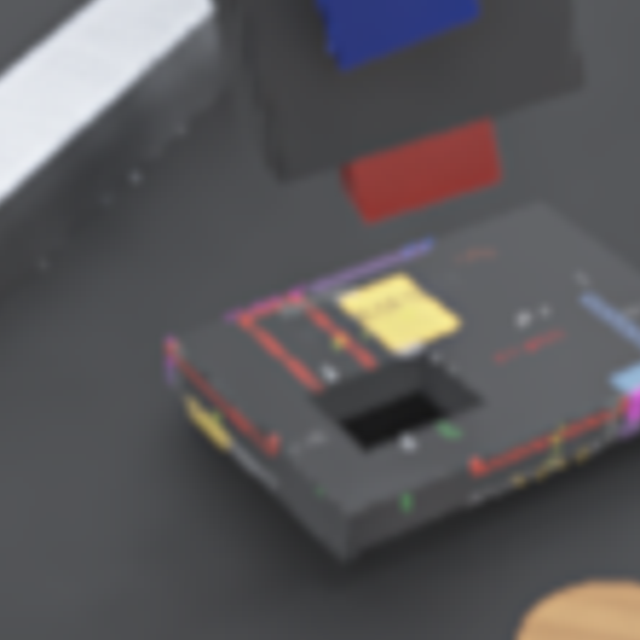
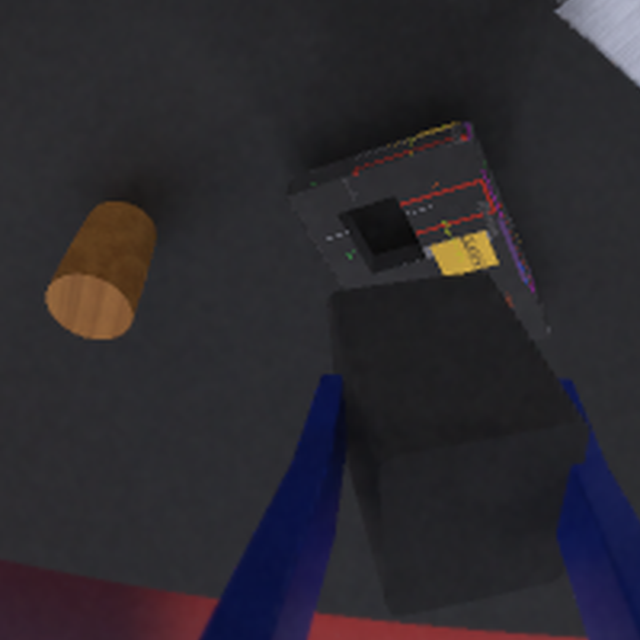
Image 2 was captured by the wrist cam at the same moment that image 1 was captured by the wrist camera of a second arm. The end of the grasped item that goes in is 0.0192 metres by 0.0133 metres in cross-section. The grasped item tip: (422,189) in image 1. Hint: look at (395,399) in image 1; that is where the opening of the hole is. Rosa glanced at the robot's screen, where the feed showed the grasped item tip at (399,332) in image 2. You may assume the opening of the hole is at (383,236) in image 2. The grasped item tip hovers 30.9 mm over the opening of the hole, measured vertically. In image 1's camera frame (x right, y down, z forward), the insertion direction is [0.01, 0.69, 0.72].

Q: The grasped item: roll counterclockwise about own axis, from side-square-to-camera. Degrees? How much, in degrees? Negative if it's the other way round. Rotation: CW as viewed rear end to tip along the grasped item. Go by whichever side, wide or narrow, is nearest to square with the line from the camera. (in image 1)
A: 9

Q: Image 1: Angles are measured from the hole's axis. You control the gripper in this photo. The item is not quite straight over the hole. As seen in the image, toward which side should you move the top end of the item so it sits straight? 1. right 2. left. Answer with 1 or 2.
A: 1

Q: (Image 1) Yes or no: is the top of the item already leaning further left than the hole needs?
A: yes

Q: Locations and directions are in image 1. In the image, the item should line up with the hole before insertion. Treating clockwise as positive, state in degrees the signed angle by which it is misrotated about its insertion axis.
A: +22°

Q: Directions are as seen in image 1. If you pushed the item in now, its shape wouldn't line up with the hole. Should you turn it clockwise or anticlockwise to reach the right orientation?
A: Turn it anticlockwise.

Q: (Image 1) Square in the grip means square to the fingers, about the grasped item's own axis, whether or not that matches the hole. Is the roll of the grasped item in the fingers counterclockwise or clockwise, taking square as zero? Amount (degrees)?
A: Counterclockwise, 2°

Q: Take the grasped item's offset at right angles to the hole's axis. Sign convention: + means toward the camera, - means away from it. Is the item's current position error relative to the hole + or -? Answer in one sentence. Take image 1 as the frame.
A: The error is -.

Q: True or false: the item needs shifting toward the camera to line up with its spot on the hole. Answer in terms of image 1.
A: True

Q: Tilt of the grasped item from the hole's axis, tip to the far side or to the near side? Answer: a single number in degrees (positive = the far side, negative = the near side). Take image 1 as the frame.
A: -11

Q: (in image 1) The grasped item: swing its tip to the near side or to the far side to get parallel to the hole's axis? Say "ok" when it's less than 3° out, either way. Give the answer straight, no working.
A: Far side

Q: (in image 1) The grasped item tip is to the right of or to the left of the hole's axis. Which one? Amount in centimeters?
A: Right, 0.12 cm
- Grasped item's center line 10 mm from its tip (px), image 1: (407,118)
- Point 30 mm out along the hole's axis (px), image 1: (410,217)
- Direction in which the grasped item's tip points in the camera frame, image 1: [0.27, 0.81, 0.53]
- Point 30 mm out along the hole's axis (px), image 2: (377,320)
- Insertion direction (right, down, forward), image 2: [0.02, -0.77, 0.64]
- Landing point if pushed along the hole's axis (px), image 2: (403,245)
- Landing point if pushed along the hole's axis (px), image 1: (405,376)

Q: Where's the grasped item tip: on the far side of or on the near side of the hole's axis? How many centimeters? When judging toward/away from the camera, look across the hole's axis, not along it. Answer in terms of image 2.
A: Far side, 0.25 cm
